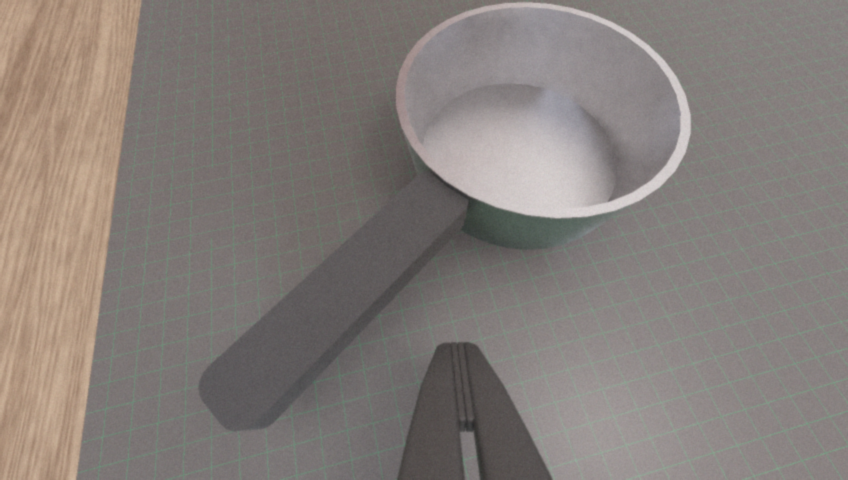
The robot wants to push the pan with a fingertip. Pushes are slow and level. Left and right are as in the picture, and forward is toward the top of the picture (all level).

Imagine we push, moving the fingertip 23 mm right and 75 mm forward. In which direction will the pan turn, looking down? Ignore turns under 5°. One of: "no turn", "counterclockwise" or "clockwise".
no turn

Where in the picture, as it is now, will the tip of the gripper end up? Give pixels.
(505, 157)
